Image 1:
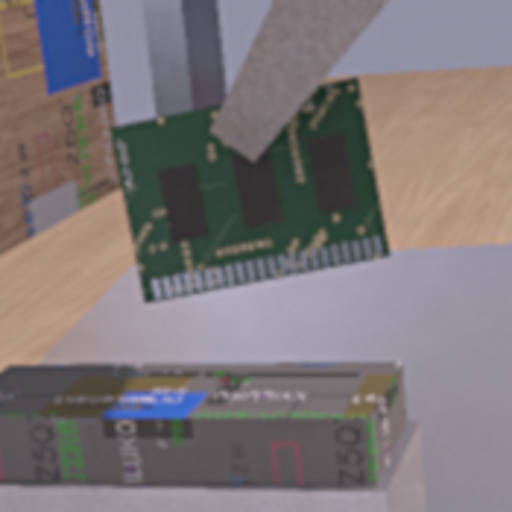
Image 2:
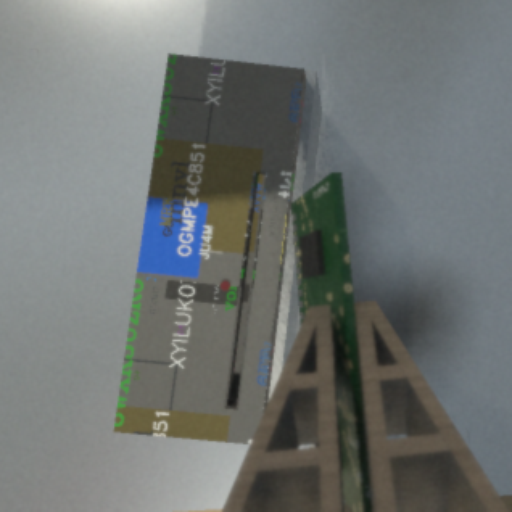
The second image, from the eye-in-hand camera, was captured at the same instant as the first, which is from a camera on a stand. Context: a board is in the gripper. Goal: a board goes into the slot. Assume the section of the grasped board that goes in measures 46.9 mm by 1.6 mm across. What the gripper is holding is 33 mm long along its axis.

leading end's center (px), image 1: (267, 280)
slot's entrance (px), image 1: (231, 374)
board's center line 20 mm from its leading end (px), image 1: (246, 172)
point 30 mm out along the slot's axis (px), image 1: (212, 209)
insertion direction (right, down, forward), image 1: [0.08, 0.93, 0.35]
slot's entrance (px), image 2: (246, 287)
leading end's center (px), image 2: (304, 329)
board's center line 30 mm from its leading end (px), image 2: (347, 336)
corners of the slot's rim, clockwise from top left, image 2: (255, 172), (265, 173), (236, 407), (226, 406)
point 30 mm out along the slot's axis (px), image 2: (221, 311)
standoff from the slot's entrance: 1.4 cm
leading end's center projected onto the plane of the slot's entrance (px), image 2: (307, 316)
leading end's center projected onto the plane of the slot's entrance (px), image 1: (274, 351)
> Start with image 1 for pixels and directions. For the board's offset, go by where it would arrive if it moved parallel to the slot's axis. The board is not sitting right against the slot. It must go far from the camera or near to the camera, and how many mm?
Near to the camera, by 11 mm.
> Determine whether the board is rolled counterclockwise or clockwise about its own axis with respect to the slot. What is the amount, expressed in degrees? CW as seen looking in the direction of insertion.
counterclockwise, 11 deg
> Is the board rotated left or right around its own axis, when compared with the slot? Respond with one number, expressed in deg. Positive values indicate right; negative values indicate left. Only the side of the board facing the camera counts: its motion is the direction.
11
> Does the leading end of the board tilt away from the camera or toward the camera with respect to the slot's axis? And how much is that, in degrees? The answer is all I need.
toward, 16 deg
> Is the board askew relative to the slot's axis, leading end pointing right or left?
right
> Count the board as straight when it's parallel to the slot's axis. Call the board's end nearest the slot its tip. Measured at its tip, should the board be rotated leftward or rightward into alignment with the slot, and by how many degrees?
Leftward, 5°
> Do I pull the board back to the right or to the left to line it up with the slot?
left
